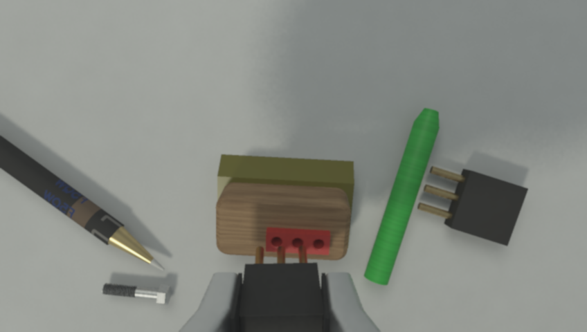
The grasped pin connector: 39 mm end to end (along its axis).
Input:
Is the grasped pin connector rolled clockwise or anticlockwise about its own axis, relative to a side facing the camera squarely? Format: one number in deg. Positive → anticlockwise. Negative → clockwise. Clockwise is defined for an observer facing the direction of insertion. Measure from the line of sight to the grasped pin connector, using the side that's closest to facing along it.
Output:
0
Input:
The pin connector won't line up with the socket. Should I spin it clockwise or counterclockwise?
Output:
Spin it 3° clockwise.
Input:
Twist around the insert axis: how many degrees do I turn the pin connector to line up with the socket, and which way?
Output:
3°, clockwise
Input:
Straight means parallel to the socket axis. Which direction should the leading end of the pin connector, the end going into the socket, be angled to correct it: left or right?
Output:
right
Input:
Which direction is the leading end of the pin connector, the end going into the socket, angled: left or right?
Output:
left
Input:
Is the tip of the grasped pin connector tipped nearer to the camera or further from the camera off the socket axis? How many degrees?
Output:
6 degrees nearer
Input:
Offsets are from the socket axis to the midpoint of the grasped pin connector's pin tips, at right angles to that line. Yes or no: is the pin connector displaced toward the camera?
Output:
No
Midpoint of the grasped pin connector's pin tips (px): (281, 249)
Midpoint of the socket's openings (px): (297, 243)
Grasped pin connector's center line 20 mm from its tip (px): (281, 284)
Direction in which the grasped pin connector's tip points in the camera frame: [-0.03, -0.42, 0.91]
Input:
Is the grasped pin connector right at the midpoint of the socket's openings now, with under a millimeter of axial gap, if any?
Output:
Yes
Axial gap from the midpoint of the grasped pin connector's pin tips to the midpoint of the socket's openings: 0.8 mm
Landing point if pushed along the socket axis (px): (281, 248)
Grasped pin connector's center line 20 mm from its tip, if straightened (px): (277, 278)
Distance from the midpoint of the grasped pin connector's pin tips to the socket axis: 6.6 mm
